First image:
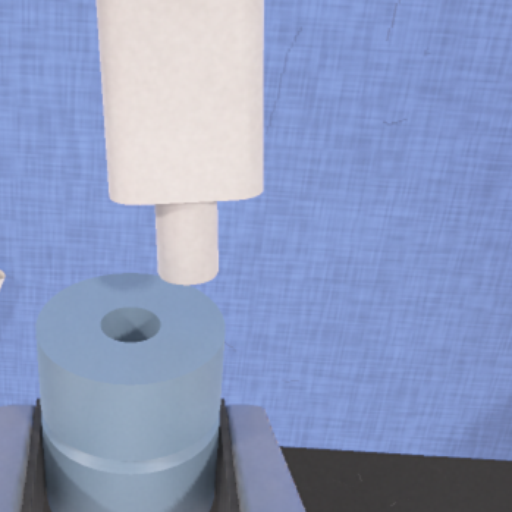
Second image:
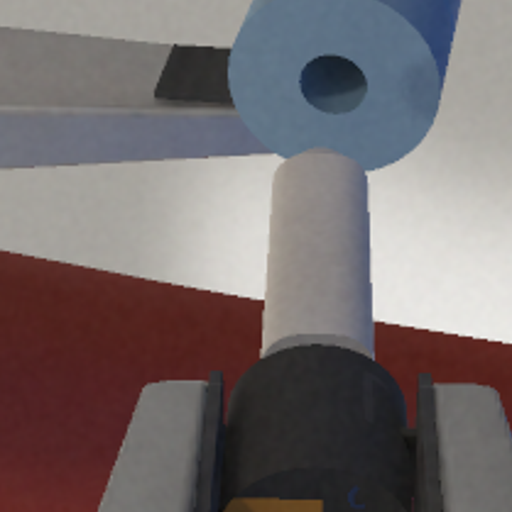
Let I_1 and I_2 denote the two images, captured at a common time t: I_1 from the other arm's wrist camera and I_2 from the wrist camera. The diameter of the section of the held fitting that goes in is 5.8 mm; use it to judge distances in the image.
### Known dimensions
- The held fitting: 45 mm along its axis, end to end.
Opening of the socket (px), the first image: (130, 324)
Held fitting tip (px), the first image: (188, 273)
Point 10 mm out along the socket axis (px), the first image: (130, 237)
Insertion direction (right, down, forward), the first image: [0.00, 0.83, 0.56]
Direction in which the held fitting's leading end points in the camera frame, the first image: [0.05, 0.91, 0.41]
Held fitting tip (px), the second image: (320, 175)
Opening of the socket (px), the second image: (333, 84)
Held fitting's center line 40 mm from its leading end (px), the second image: (316, 490)
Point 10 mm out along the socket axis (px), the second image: (313, 145)
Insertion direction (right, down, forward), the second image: [0.16, -0.55, 0.82]
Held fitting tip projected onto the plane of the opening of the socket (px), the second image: (332, 137)
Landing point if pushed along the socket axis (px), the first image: (186, 324)

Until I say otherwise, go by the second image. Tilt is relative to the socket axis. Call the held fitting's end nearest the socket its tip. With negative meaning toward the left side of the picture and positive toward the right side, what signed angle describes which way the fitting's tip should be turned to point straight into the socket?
+8°

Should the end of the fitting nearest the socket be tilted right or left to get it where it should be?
right

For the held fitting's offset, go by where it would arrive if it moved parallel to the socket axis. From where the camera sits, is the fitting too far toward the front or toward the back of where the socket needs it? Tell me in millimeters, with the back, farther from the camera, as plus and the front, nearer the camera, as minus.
+5.3 mm

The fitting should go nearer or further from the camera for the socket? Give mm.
Nearer, 5.3 mm.

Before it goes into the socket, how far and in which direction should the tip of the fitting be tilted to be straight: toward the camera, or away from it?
5° toward the camera

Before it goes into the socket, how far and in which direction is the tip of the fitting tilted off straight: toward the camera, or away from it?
5° away from the camera

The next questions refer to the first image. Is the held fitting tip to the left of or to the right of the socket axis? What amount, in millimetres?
Right, 5.5 mm

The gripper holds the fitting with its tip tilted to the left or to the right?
The tip is tilted to the right.

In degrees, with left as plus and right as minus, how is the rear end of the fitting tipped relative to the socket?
+3°

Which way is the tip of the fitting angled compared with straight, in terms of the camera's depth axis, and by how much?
Toward the camera, 9°
